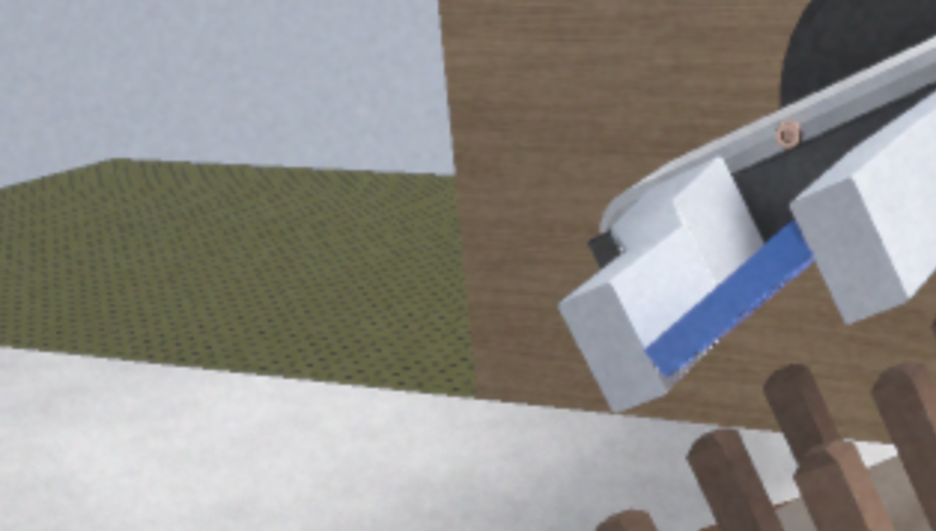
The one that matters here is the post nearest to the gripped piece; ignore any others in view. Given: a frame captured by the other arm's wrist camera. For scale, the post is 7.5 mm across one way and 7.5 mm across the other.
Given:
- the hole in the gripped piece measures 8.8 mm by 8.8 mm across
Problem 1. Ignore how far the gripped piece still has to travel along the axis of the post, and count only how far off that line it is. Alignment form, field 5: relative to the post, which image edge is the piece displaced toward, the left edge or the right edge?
Right edge
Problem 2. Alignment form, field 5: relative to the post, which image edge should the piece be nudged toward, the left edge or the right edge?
Left edge
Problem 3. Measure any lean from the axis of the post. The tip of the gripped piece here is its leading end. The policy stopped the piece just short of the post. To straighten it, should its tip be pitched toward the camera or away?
Its tip should be pitched away from the camera.
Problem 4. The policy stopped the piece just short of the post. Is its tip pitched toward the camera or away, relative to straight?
Its tip is pitched toward the camera.
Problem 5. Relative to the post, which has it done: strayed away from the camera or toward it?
toward
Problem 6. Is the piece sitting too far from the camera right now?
No
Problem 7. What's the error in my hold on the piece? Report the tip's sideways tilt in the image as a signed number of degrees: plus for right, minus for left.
14.8°
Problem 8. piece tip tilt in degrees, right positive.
14.8
